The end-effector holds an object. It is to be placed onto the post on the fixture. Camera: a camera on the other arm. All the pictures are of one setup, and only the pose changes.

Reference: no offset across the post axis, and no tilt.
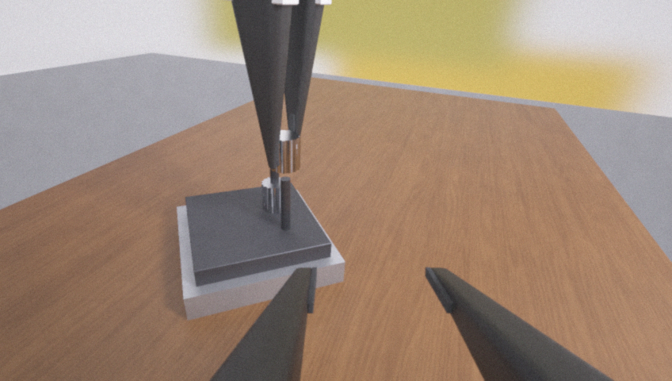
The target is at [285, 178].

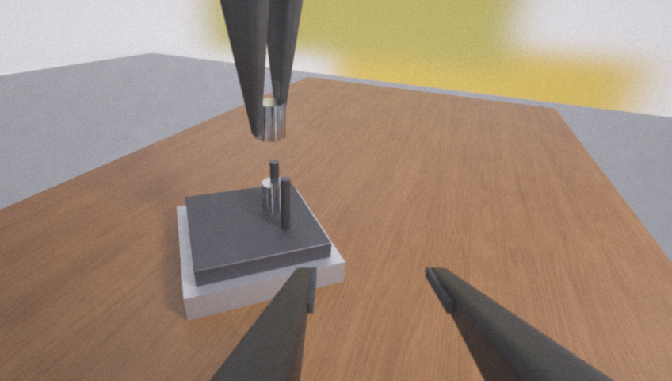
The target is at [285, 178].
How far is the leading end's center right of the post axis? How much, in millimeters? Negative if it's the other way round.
-9.7
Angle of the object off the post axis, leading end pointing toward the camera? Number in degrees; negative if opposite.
0
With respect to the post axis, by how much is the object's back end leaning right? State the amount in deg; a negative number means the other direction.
0
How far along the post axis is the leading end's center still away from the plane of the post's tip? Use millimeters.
29.8 mm

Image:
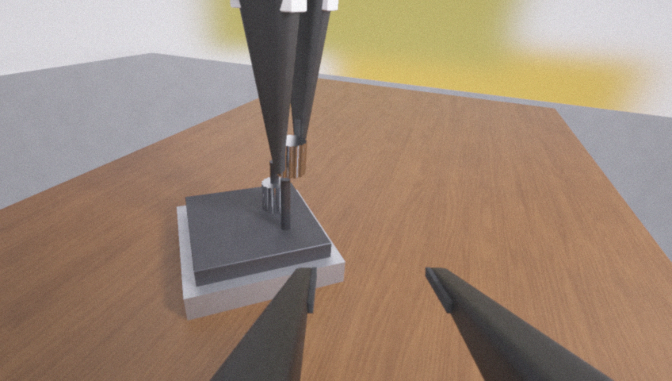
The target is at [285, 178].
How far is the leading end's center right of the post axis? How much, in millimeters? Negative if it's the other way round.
3.6
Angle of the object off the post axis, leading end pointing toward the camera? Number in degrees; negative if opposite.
-1
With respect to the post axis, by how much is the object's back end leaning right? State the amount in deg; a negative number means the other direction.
2
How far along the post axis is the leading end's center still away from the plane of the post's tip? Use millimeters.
5.9 mm

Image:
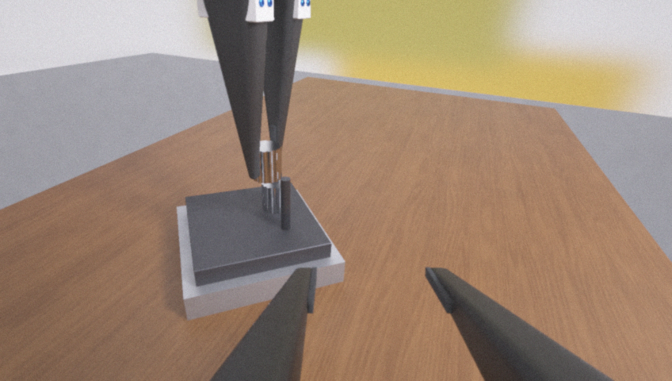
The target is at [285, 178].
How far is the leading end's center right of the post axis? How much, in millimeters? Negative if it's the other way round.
-12.7
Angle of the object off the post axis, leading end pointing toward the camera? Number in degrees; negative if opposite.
0
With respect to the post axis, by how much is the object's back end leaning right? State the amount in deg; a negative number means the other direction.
0
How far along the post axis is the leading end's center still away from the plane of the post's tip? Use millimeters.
0.6 mm

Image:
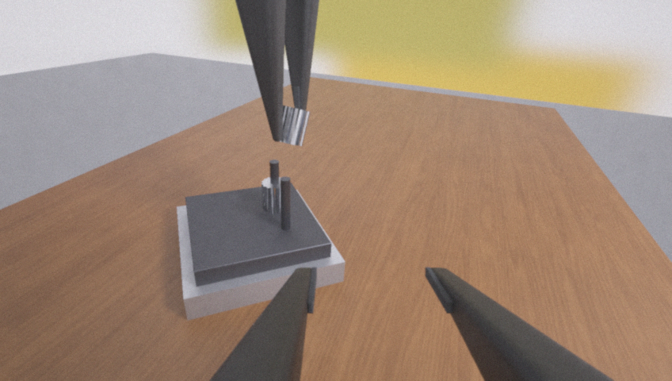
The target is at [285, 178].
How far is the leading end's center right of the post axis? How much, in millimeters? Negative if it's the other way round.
1.8
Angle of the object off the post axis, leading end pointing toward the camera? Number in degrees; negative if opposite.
16
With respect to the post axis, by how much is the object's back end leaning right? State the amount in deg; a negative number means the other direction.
13
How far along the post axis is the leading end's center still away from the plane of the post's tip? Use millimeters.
25.6 mm

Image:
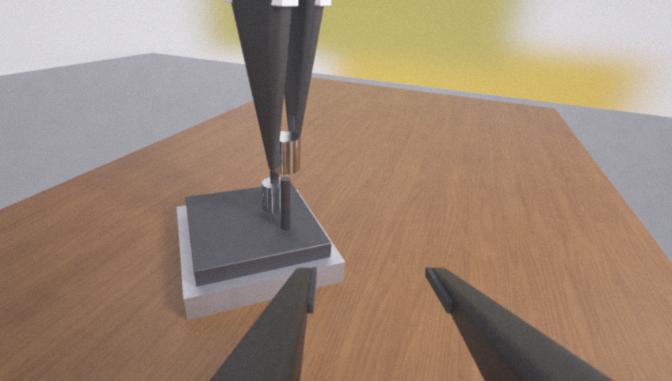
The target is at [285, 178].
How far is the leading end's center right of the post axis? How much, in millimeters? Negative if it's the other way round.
0.0
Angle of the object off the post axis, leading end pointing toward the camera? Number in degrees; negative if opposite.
0
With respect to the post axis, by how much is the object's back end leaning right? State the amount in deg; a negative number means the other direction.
0
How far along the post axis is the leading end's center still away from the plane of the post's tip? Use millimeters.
8.1 mm

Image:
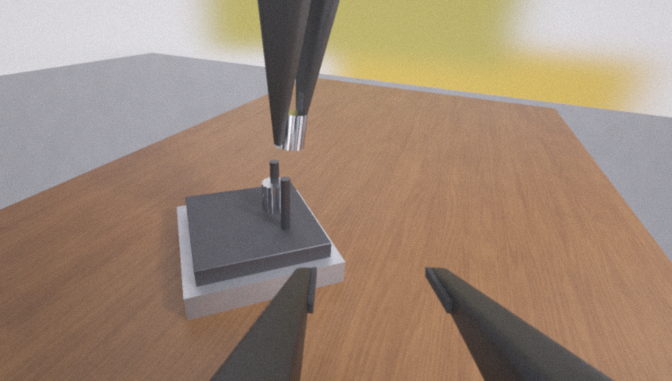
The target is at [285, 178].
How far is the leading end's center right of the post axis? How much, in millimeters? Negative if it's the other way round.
2.6
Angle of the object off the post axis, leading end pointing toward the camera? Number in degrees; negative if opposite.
5
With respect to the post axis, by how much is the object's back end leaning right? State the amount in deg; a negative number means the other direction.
6
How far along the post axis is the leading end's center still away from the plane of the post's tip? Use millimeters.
22.2 mm

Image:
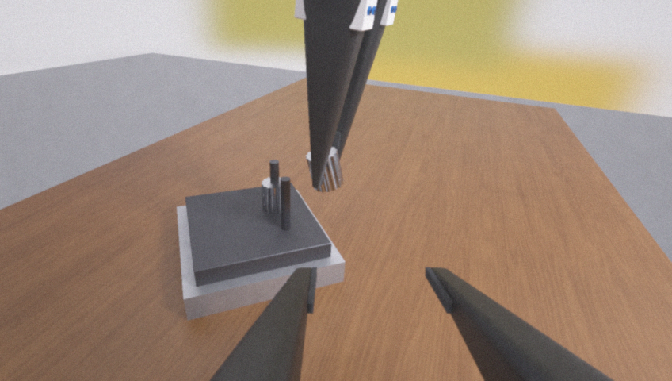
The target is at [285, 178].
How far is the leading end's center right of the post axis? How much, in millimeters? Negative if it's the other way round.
30.0
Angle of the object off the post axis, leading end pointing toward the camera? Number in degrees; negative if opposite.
-2
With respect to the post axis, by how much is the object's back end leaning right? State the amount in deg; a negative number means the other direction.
-15
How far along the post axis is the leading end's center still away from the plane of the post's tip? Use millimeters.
2.8 mm
